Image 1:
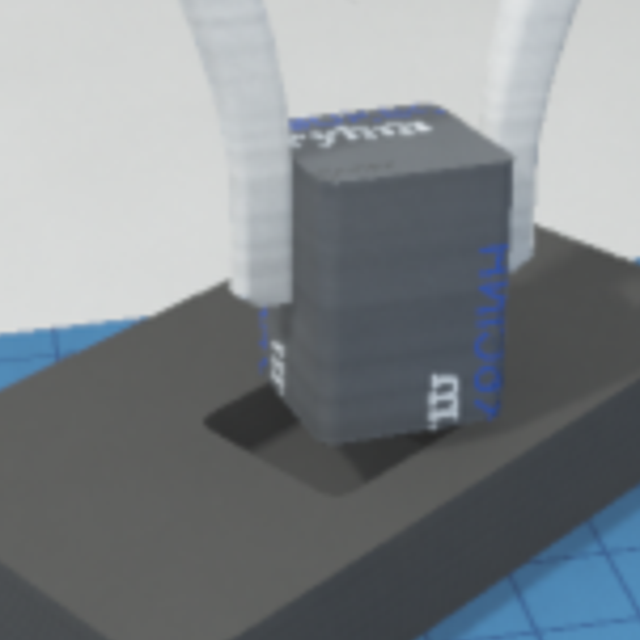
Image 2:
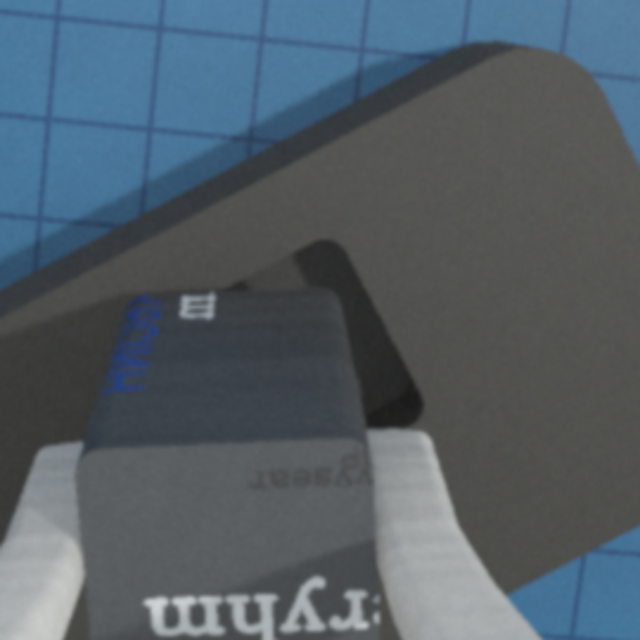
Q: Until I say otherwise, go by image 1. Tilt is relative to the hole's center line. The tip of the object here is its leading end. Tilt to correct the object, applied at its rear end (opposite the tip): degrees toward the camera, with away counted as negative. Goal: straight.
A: 6°

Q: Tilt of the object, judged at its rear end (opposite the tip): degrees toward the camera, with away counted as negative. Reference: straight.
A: -6°

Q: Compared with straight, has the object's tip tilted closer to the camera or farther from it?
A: Closer to the camera.

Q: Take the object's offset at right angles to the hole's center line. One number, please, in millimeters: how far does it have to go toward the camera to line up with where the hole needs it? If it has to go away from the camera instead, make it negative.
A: +3.3 mm

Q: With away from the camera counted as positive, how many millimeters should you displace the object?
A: -3.3 mm

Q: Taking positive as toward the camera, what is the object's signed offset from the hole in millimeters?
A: -3.3 mm

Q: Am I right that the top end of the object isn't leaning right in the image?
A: No

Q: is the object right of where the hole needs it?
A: yes

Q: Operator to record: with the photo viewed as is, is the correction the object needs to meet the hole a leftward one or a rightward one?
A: Leftward

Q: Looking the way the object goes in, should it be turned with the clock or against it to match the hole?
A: Against it

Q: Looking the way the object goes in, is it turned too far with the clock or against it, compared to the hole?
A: With it
